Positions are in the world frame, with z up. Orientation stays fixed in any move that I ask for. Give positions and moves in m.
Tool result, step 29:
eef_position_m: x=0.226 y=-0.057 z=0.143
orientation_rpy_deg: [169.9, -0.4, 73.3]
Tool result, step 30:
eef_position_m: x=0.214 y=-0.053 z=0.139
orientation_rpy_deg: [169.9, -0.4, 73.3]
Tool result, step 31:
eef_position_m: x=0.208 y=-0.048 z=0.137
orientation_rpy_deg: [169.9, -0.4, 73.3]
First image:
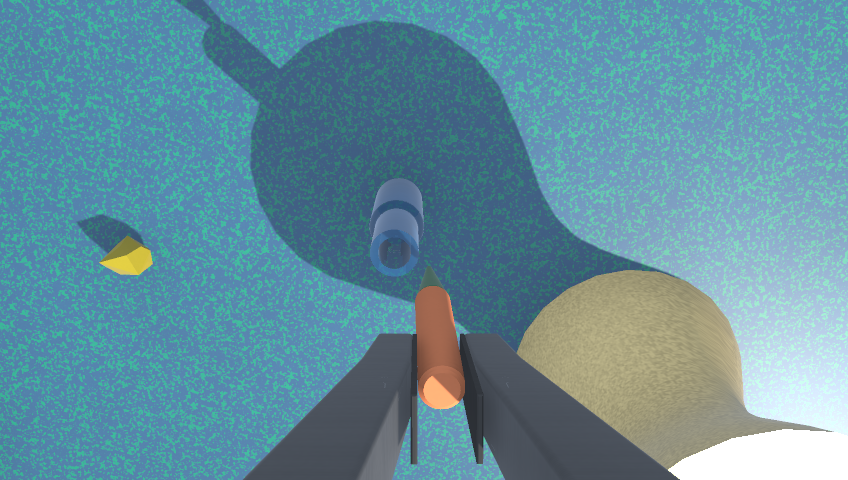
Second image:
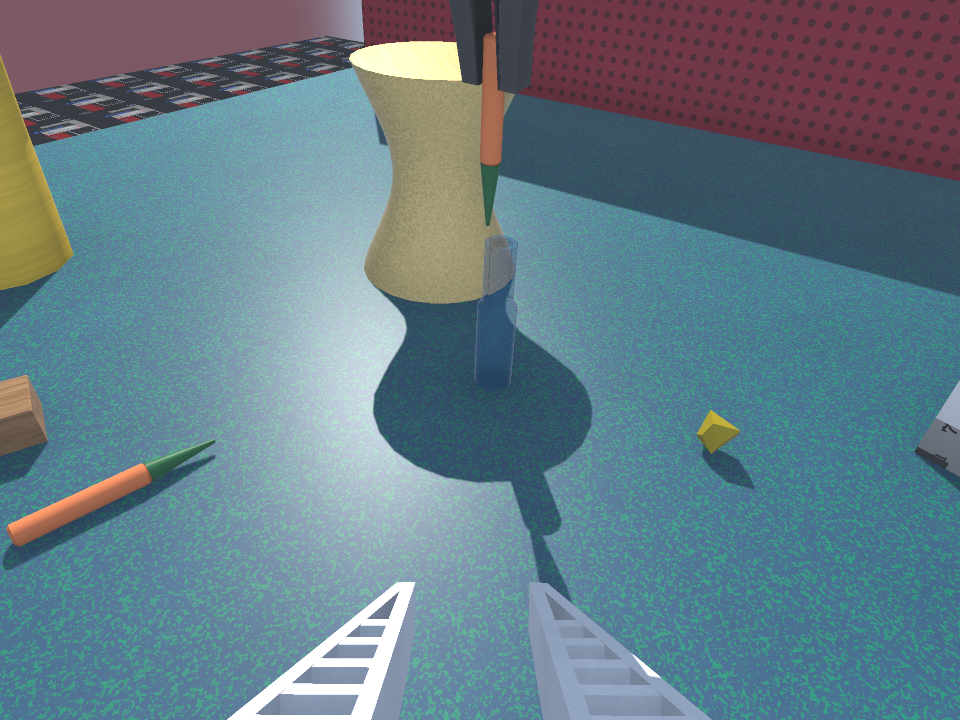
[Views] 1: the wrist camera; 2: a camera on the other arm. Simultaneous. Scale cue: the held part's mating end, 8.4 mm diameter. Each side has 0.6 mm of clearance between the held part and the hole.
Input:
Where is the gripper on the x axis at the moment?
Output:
0.208
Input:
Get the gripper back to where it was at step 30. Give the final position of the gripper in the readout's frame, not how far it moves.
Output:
x=0.214 y=-0.053 z=0.139
